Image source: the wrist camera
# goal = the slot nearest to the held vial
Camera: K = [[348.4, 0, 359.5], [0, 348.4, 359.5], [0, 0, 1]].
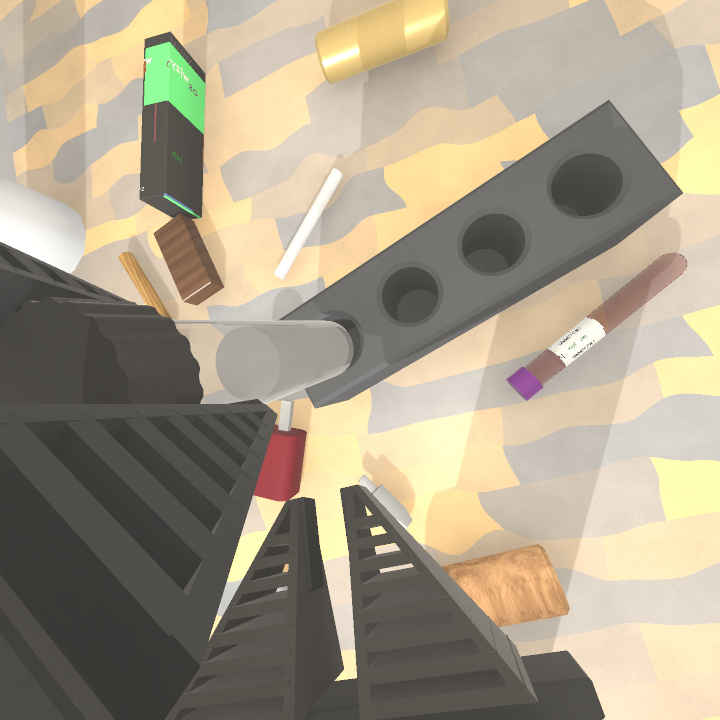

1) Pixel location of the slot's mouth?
(333, 341)
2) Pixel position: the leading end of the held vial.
(327, 349)
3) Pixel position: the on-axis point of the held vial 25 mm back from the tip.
(299, 354)
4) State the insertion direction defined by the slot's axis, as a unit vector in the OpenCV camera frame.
[0.26, 0.04, 0.97]
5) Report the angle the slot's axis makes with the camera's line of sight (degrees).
20
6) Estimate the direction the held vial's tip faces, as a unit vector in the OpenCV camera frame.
[0.30, -0.10, 0.95]
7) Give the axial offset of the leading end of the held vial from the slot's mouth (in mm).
13
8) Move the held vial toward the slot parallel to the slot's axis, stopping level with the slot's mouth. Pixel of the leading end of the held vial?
(337, 350)
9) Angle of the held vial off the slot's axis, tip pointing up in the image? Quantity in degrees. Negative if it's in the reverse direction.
8
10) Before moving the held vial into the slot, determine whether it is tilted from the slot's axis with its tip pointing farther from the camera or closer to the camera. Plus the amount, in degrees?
1 degree closer
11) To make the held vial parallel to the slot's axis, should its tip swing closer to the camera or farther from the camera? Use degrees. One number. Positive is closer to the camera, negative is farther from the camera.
-1
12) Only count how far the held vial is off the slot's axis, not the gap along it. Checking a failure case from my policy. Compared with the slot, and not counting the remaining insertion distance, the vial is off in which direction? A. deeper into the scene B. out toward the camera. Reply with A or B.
B
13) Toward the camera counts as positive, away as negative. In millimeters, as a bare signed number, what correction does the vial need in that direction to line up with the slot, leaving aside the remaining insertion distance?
-3
